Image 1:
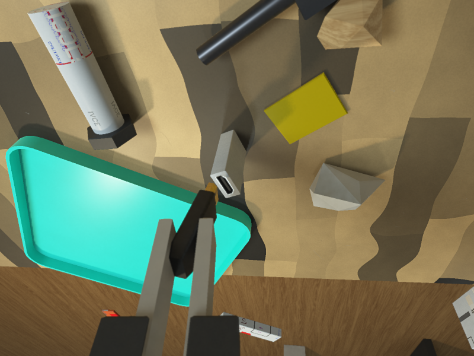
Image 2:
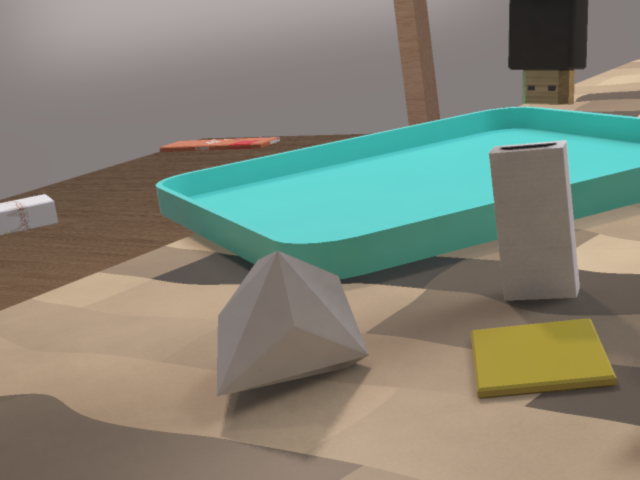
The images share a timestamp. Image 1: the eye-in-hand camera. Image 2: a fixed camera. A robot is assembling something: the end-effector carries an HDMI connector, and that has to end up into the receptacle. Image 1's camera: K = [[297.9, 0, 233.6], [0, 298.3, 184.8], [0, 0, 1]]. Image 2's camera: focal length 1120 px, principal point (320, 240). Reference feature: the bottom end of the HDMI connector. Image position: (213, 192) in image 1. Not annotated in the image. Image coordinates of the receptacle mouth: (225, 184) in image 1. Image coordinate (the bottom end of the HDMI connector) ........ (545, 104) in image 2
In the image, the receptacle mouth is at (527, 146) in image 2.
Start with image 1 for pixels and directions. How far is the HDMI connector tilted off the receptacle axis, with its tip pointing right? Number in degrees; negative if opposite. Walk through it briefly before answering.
Tip at (213, 192)
30 mm back along its center line: (193, 234)
If it were straight, that would be at (203, 237)
The difference has a component of 10.1 px left
At about 2.15 px/mm, that's 10.1 / 2.15 = 4.7 mm
Its rear end leans asin(4.7 / 30) = 9° that way, so its tip points right
Answer: 9
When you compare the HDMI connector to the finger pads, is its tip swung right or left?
right
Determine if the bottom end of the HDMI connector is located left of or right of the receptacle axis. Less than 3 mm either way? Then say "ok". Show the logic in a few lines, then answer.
Tip at (213, 192), receptacle at (225, 184)
Gap along the axis ≈ 10.4 mm
Pushed straight in, it lands at (217, 179)
Its miss has a component of 9.5 px left
Scale that way ≈ 1.76 px/mm
Offset = 9.5 / 1.76 = 5.4 mm
Answer: left
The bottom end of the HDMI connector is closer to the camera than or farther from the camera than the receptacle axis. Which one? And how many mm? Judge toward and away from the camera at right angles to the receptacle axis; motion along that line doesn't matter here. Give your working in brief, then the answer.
Image 1: tip at (213, 192), receptacle at (225, 184)
Image 2: tip at (545, 104), receptacle at (527, 146)
Let g be the gap along the axis, d the offset away from image 1's camera, and s the offset to the right in image 1
s ≈ -5.4 mm
In image 1 it looks 5.2 mm out along the axis: 0.7 g + 0.72 d + 0.02 s = 5.2
In image 2 it looks 10.6 mm out along the axis: 0.98 g + 0.13 d - 0.13 s = 10.6
Solving: g = 10.5 mm, d = -2.8 mm
Answer: closer, 2.8 mm
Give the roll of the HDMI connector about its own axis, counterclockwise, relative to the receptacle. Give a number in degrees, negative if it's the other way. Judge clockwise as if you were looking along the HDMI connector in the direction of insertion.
-25
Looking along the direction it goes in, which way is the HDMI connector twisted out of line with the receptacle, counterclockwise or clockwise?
It's twisted 25° clockwise out of line.
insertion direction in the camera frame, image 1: [0.11, -0.68, 0.72]
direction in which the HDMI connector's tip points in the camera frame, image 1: [0.26, -0.64, 0.72]
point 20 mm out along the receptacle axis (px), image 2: (520, 71)
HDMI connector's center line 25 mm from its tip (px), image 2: (548, 7)
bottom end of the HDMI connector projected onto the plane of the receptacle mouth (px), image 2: (549, 143)
